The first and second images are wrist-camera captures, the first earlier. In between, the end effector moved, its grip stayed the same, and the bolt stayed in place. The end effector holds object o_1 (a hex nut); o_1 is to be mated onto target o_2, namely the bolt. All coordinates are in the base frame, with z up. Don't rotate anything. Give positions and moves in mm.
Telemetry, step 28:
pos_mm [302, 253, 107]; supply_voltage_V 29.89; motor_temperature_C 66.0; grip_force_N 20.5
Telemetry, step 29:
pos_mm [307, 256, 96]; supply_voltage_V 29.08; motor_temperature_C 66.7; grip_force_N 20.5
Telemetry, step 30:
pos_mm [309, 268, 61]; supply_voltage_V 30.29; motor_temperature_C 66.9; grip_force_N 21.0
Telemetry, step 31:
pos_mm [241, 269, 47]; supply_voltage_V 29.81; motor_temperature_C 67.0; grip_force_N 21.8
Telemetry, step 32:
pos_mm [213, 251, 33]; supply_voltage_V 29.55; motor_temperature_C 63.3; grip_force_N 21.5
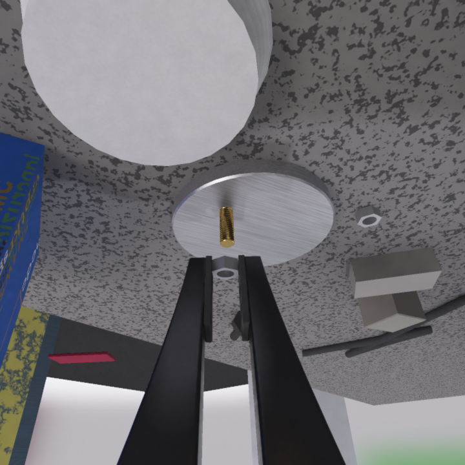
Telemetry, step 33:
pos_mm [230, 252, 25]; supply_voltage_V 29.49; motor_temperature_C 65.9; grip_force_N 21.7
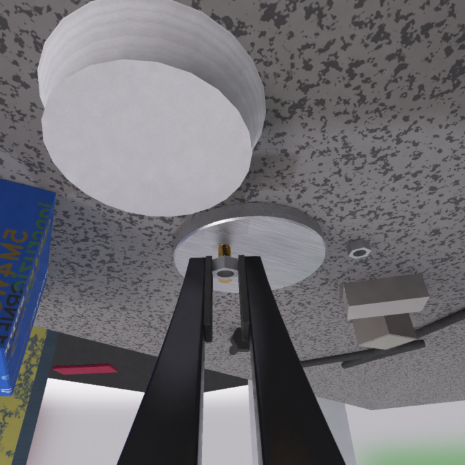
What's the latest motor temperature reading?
65.9 C
